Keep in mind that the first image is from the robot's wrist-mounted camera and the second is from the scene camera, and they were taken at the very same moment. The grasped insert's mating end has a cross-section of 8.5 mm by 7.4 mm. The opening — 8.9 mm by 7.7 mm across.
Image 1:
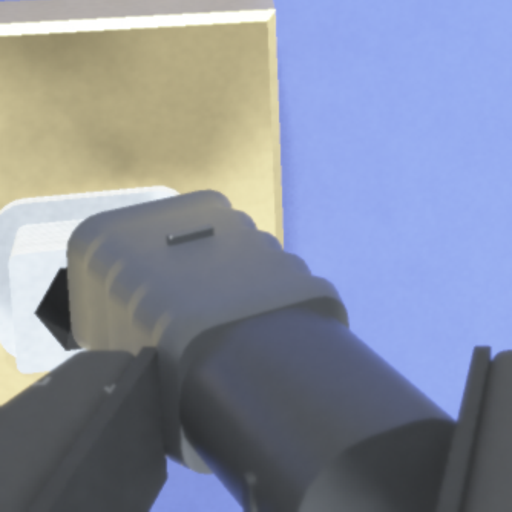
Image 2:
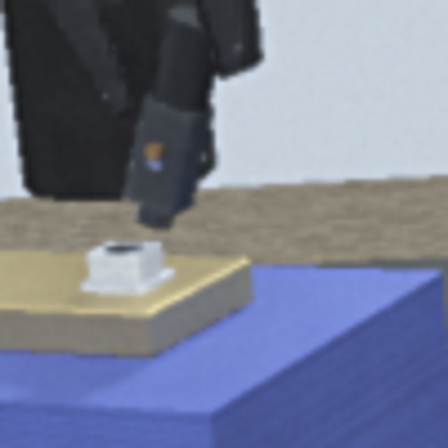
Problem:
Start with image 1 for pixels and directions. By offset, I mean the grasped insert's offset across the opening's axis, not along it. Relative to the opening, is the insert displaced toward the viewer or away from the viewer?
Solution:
Toward the viewer
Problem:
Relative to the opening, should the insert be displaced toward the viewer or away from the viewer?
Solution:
Away from the viewer
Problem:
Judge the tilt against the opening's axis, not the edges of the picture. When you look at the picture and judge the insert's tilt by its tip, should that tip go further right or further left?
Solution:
The tip should go further right.
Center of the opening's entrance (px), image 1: (91, 306)
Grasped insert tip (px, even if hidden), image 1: (132, 247)
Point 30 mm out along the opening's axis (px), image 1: (64, 504)
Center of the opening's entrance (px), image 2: (124, 247)
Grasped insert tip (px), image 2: (154, 222)
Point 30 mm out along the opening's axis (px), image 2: (108, 104)
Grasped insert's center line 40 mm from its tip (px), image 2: (192, 43)
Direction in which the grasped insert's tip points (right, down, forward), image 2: [-0.20, 0.91, 0.37]
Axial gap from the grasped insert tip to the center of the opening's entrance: 3.7 mm
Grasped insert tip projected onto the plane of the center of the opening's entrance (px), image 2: (155, 240)
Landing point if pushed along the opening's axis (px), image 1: (134, 229)
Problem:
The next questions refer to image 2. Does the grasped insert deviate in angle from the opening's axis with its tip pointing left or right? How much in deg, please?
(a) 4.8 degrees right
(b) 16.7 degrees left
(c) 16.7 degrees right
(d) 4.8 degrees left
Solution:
b
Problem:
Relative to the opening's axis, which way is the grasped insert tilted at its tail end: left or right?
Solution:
Right
